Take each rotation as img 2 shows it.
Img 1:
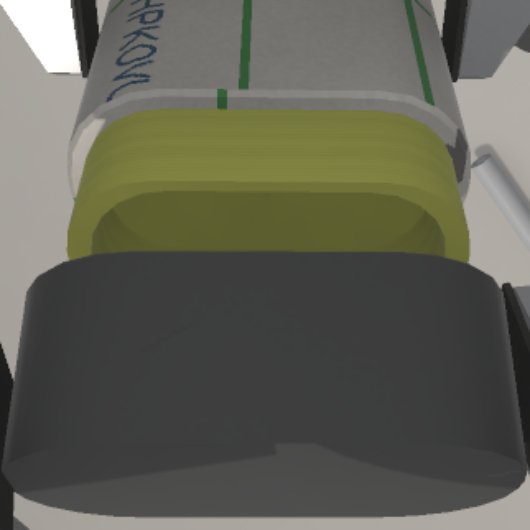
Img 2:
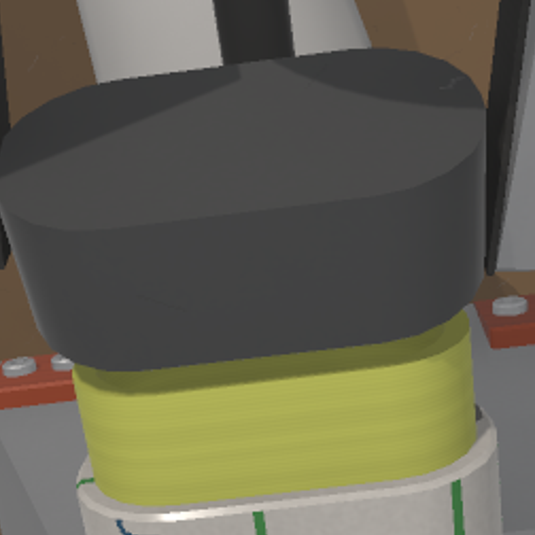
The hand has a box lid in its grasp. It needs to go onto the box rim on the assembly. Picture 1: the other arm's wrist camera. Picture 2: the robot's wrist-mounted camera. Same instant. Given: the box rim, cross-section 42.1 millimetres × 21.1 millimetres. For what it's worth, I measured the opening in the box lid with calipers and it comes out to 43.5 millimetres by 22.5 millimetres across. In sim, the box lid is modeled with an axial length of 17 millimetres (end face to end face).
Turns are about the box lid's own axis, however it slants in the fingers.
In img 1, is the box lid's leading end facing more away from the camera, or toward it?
Away

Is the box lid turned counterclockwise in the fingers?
Yes
